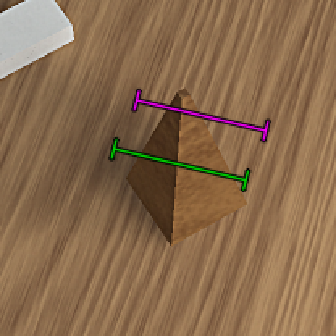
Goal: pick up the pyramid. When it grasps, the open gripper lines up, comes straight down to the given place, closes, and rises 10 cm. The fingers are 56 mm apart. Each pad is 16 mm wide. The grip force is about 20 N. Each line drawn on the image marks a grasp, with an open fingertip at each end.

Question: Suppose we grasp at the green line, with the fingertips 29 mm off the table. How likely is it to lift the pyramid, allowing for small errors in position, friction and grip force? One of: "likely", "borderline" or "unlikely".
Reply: likely
